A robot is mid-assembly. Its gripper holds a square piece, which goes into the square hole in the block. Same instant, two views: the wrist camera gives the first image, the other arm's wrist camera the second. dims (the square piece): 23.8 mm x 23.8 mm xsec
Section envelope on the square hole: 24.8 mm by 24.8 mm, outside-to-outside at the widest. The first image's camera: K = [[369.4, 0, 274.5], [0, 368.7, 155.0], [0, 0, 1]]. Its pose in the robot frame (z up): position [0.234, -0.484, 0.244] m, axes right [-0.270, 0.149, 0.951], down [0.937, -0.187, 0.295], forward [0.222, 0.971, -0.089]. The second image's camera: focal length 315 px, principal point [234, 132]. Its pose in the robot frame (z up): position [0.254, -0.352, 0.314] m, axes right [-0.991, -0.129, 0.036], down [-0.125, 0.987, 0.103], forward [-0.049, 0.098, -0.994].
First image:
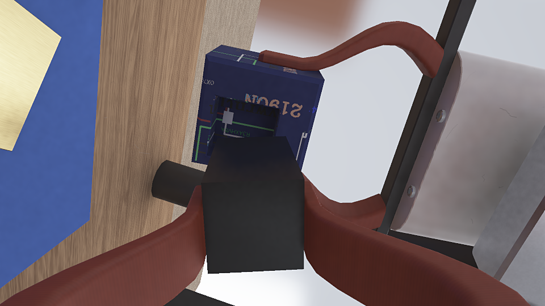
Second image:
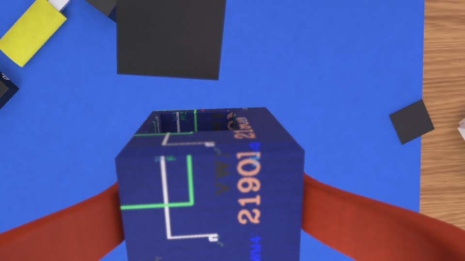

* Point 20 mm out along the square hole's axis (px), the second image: [191, 53]

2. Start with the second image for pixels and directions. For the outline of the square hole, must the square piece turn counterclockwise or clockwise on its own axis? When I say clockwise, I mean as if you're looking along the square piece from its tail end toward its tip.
Clockwise

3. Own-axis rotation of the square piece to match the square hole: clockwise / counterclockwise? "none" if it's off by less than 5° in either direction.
Clockwise
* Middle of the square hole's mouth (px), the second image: [195, 120]

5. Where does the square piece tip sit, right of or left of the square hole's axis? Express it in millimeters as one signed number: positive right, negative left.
-7.5

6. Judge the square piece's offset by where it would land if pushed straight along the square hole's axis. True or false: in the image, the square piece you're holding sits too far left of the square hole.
True
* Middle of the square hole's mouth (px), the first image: [242, 133]

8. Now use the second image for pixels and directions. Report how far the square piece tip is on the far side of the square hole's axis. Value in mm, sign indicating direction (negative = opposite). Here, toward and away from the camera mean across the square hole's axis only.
-6.0

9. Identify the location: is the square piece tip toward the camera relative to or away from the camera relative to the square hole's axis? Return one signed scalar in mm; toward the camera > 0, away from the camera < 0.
6.0
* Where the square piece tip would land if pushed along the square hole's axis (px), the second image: [169, 126]

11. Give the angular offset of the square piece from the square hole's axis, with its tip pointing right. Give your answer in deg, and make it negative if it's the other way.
-7

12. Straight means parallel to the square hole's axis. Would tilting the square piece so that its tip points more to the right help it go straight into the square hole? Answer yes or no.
yes
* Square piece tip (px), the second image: [165, 69]
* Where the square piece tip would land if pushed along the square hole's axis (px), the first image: [255, 152]
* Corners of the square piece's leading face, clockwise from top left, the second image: [120, 59], [200, 65], [218, 80], [116, 74]

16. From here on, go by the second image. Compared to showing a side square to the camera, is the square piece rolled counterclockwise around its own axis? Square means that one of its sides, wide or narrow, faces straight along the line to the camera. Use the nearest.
Yes
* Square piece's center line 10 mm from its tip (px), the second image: [167, 30]
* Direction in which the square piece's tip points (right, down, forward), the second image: [-0.11, 0.94, 0.32]
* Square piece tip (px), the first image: [252, 169]
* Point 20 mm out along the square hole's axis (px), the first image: [236, 152]
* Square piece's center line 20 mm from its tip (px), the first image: [253, 189]
